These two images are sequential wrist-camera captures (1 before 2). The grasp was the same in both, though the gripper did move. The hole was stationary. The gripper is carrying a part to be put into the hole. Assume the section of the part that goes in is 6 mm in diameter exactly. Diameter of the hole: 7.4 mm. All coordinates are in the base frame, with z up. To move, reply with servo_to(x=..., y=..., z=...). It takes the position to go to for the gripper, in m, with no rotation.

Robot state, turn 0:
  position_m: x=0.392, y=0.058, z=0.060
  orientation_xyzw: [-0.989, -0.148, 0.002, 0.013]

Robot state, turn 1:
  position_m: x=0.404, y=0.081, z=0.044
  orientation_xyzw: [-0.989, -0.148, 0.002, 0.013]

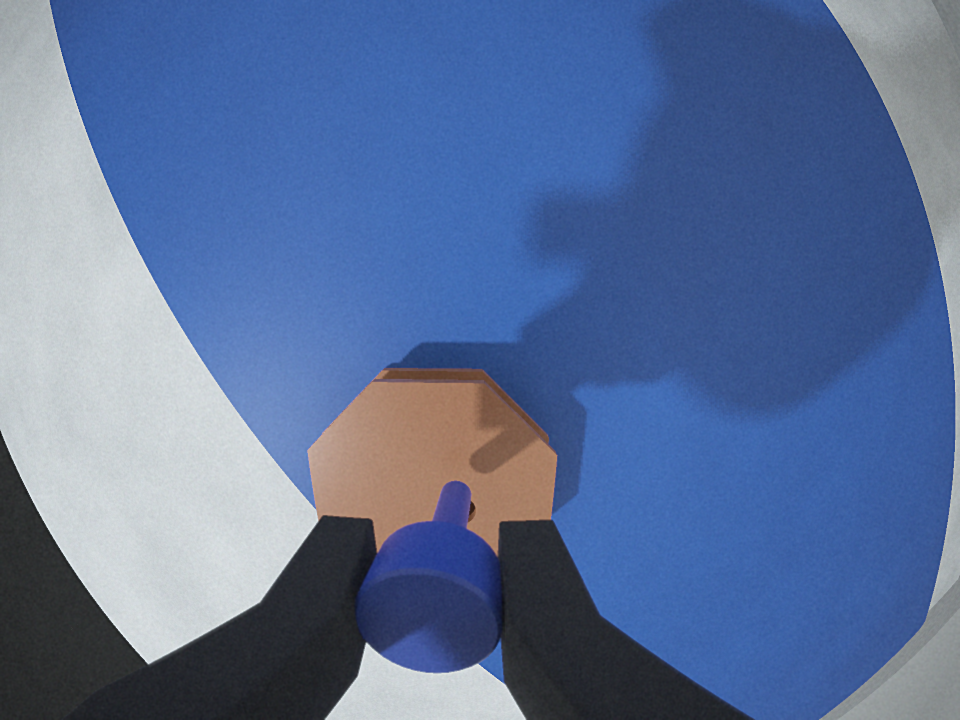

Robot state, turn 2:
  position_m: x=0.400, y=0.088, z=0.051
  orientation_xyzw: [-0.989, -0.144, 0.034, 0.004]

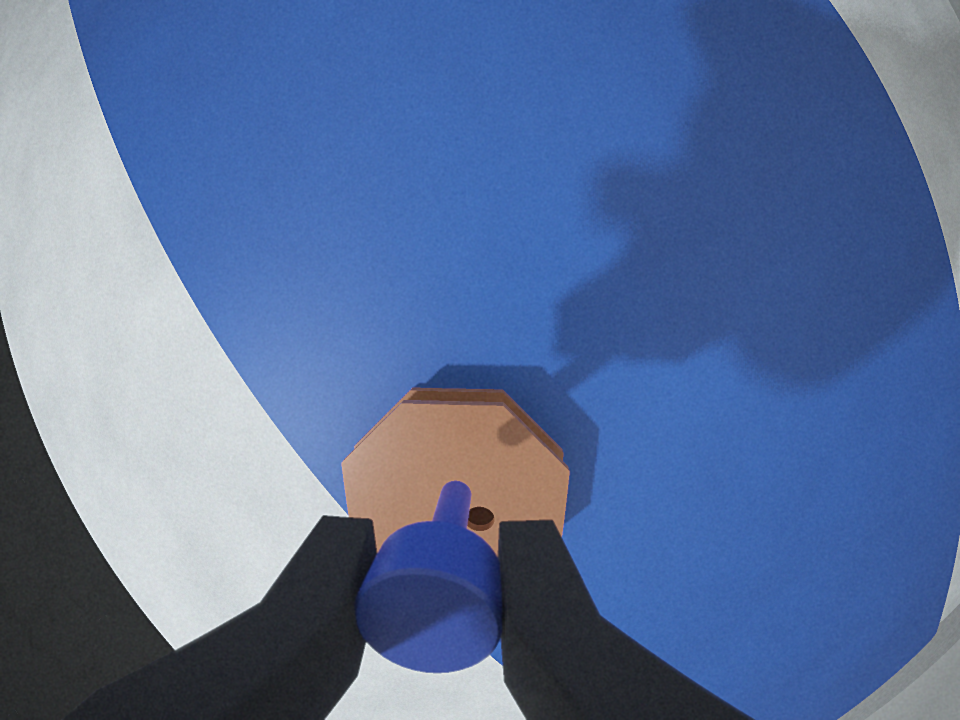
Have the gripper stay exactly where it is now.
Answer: servo_to(x=0.400, y=0.088, z=0.051)

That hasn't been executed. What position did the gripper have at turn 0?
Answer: x=0.392, y=0.058, z=0.060
